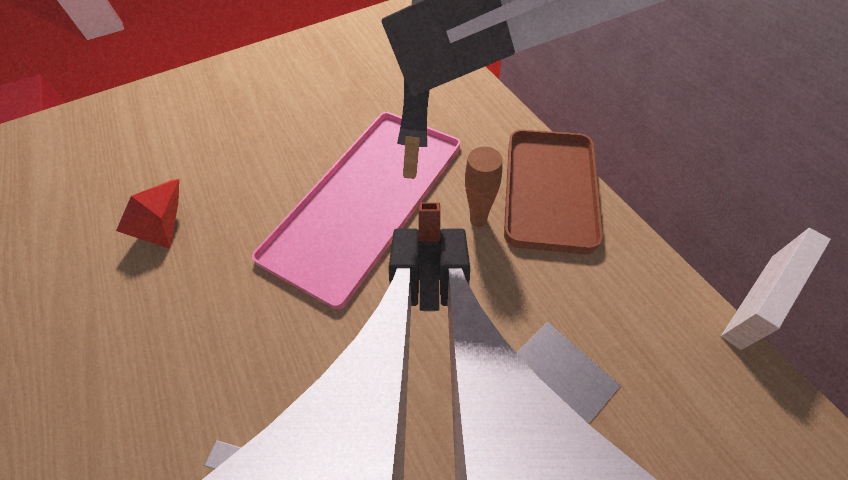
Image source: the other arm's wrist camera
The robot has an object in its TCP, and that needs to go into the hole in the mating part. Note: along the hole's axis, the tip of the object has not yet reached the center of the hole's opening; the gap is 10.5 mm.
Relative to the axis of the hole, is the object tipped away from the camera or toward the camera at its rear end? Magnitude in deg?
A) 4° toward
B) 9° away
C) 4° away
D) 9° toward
C
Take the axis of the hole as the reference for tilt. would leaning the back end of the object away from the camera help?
no
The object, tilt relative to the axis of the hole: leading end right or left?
left
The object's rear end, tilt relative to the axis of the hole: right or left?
right
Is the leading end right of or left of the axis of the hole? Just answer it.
left
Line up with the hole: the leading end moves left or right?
right
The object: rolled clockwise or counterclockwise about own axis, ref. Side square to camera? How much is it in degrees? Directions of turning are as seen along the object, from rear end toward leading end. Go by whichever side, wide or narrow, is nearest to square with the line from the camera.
Unclear from this view: probably between 26° clockwise and 9° counterclockwise. I'd look again from closer, or from another side.
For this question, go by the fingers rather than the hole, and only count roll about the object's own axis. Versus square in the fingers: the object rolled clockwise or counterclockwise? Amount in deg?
Hard to tell from this view: probably between 30° clockwise and 6° counterclockwise. I'd look again from closer, or from another side.
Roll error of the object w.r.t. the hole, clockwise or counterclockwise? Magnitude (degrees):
Unclear from this view: probably between 9° clockwise and 26° counterclockwise. I'd look again from closer, or from another side.
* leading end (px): [409, 177]
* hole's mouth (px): [429, 206]
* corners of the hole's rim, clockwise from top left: [422, 203], [436, 203], [436, 209], [422, 209]
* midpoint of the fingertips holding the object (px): [399, 56]
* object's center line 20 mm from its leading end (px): [414, 114]
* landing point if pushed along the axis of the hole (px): [410, 206]
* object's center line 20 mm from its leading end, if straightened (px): [408, 115]
